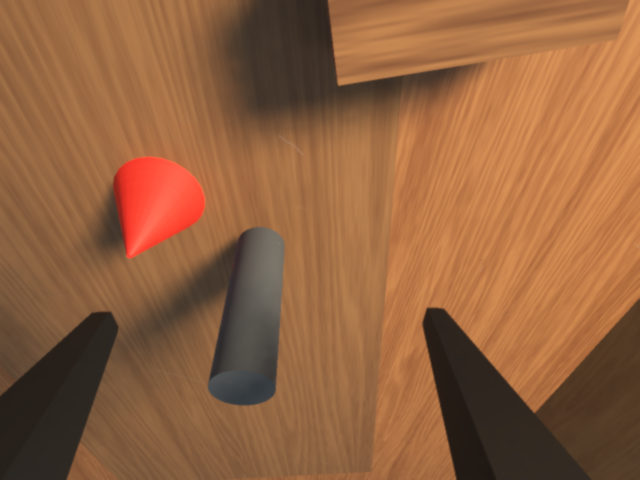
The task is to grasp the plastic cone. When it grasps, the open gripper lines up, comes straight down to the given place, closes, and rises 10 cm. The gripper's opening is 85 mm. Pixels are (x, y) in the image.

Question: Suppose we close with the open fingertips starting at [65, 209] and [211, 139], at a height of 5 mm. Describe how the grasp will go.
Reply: It slips out as the fingers close.
